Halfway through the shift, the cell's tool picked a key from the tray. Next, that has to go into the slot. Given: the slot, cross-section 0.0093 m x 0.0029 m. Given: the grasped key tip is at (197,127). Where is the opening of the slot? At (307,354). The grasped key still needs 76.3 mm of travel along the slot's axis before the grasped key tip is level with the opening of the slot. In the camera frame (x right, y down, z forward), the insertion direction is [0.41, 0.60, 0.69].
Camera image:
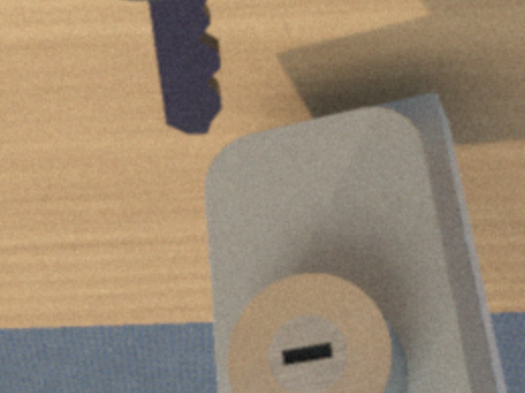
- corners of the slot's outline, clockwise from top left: (281,350), (331,341), (333,357), (283,366)
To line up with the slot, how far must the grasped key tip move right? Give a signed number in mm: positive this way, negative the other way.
-7.7
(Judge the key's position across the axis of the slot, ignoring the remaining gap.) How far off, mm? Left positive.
-7.7 mm
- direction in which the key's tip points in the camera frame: [0.12, 0.66, 0.74]
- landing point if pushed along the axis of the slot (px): (346,332)
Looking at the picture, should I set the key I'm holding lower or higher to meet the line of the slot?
lower
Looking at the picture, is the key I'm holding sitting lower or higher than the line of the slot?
higher
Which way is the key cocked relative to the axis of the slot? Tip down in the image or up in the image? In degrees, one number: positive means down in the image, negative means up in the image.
1
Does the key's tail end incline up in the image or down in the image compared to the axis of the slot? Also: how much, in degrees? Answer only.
1 deg up
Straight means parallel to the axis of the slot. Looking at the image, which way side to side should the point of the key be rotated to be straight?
Right
